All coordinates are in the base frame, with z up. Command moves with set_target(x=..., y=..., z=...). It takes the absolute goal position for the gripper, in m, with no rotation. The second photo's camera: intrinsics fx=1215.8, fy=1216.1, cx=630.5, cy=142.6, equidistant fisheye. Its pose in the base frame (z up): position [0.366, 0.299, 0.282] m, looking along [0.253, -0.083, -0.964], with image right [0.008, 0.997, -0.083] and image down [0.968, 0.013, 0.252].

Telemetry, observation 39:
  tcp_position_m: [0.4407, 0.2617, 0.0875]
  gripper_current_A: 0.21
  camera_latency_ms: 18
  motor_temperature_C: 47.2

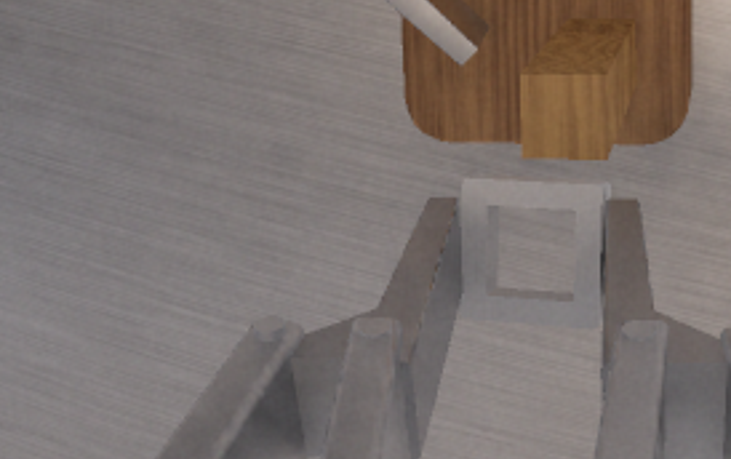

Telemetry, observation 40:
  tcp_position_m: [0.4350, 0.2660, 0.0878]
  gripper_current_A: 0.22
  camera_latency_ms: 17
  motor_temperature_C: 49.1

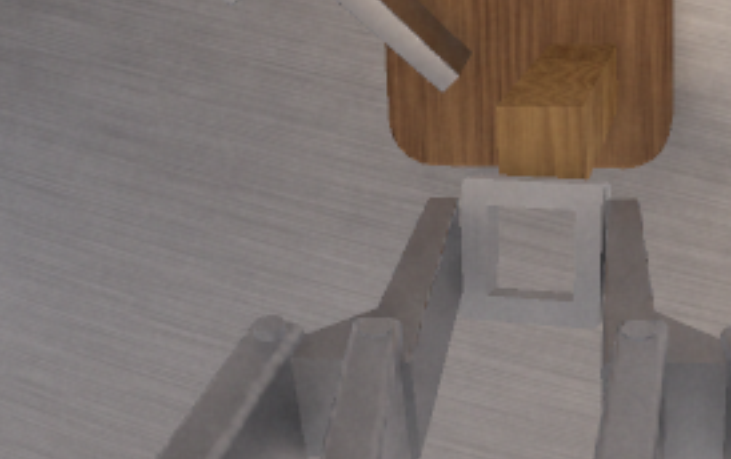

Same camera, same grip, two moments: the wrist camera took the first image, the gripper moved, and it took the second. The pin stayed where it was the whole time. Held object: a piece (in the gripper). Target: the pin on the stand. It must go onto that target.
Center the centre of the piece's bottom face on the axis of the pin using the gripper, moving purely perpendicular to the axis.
set_target(x=0.4185, y=0.2656, z=0.0878)
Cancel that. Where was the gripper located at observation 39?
[0.4407, 0.2617, 0.0875]
